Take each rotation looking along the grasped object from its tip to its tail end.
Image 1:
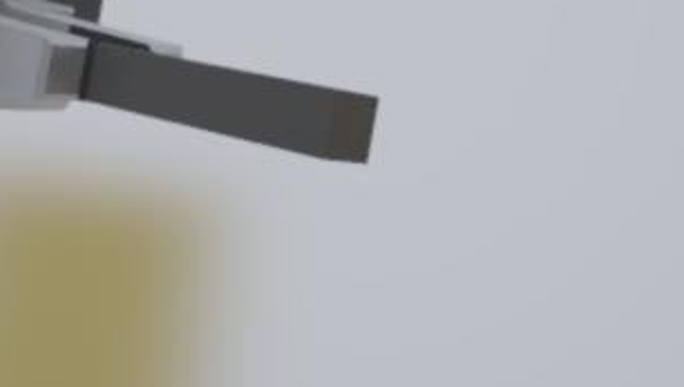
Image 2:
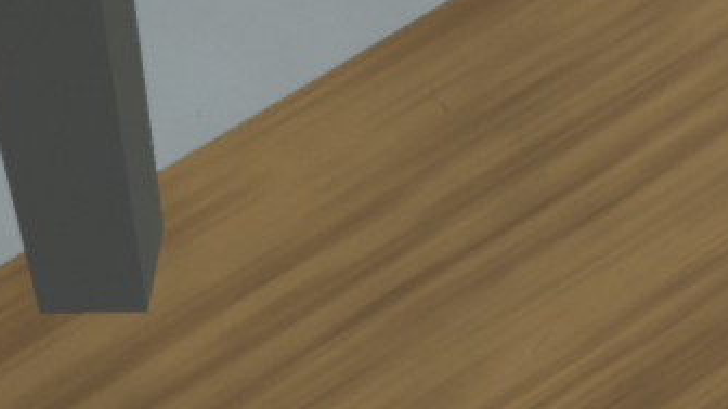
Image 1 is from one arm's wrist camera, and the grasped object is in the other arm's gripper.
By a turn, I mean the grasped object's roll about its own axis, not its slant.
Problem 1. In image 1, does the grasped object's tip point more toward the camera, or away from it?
toward
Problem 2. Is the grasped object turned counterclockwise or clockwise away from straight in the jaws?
clockwise
